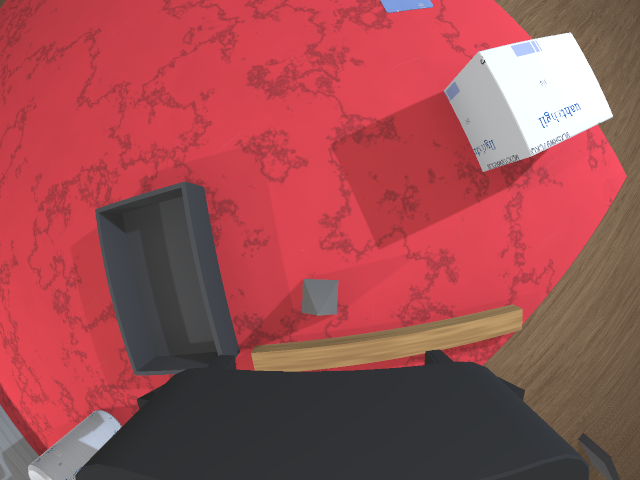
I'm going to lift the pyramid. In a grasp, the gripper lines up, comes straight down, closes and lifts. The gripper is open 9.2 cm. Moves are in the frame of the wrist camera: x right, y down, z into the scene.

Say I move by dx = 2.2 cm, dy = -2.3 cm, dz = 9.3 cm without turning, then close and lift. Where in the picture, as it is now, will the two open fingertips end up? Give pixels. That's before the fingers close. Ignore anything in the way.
(294, 291) and (414, 286)

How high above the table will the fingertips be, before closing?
3.2 cm

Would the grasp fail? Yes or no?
Yes

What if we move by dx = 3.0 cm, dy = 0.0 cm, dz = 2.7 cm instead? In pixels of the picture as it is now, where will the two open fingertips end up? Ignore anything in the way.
(300, 350) and (457, 341)

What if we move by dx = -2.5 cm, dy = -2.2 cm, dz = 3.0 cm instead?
(206, 308) and (367, 307)

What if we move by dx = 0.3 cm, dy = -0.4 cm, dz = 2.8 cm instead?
(253, 341) and (415, 337)

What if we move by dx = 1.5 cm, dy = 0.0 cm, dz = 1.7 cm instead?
(271, 355) and (440, 348)
